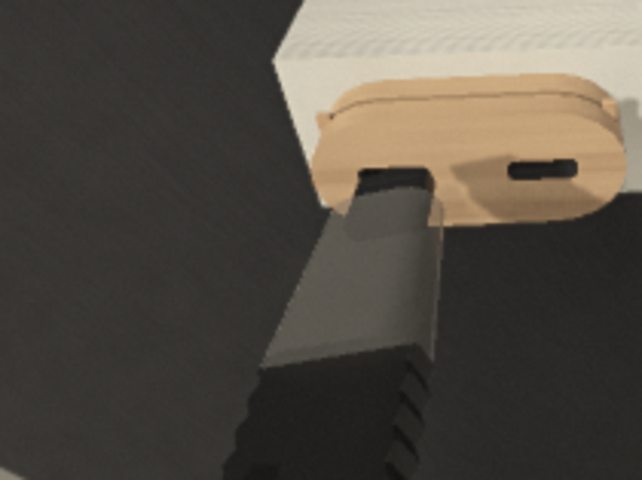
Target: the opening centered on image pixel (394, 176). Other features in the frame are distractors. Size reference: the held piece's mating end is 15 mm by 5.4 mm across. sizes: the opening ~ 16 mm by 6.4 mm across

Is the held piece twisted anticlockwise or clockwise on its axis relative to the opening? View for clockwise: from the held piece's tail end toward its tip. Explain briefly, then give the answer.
Across its tip, its midline runs from (362, 188) to (431, 174)
Matched to the opening, that would run from (360, 182) to (434, 180)
So it's rolled about 14° anticlockwise
=> anticlockwise
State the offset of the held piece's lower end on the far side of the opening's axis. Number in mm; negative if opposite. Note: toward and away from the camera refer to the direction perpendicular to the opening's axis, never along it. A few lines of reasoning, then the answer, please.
Tip at (397, 181), opening at (394, 176)
Gap along the axis ≈ 16.2 mm
Pushed straight in, it lands at (411, 120)
Its miss has a component of 58.3 px nearer to the camera
Scale that way ≈ 3.18 px/mm
Offset = 58.3 / 3.18 = 18.3 mm
=> -18.3
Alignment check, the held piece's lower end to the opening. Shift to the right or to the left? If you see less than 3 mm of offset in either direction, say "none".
none
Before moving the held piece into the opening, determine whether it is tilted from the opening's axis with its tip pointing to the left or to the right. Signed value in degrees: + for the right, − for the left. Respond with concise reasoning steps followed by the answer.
Tip at (397, 181)
30 mm back along its center line: (355, 335)
If it were straight, that would be at (361, 335)
The difference has a component of 5.3 px to the left
At about 6.6 px/mm, that's 5.3 / 6.6 = 0.8 mm
Its tail end leans asin(0.8 / 30) = 2° that way, so its tip points to the right
=> 2
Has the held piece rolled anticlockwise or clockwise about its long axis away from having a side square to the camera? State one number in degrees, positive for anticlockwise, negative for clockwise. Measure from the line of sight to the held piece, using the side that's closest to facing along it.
33
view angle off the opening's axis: 50 degrees
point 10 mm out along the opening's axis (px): (385, 213)
